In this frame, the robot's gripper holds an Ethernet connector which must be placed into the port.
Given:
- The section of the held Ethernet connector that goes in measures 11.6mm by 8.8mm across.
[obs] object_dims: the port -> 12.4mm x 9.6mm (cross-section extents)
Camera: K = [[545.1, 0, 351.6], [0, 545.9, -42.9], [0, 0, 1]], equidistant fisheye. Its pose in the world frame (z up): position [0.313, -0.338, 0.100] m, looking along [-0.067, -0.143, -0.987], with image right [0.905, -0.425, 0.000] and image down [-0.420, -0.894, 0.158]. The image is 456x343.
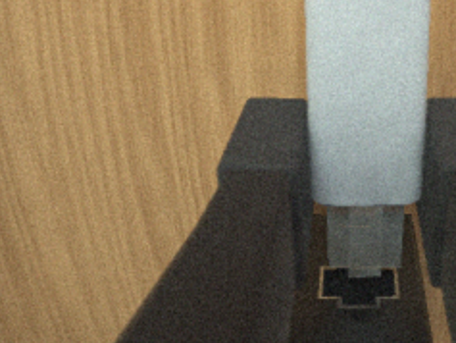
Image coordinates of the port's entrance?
(358, 282)
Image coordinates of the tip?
(364, 256)
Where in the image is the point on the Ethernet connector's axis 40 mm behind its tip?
(366, 30)
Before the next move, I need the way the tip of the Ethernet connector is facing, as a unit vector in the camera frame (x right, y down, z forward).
[0.00, 0.99, 0.16]
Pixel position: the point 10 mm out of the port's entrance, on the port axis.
(359, 239)
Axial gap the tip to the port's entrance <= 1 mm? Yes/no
No
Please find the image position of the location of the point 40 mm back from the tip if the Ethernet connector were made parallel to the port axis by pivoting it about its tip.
(366, 30)
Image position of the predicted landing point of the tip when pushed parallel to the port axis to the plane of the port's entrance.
(364, 282)
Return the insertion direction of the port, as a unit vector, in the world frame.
[-0.43, -0.91, 0.00]
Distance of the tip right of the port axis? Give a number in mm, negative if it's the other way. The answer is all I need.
0.9
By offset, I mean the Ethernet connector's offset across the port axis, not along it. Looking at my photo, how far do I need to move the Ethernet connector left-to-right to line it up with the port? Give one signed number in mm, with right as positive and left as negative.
-0.9 mm
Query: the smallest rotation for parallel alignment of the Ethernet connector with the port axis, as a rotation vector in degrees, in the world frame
[0, 0, 0]
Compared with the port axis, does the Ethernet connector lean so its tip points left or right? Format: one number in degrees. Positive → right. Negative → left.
0
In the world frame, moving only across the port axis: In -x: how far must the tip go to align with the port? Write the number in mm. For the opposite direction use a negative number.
0.8
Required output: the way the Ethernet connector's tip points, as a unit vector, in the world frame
[-0.43, -0.91, 0.00]
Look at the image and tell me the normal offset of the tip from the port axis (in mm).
0.9 mm
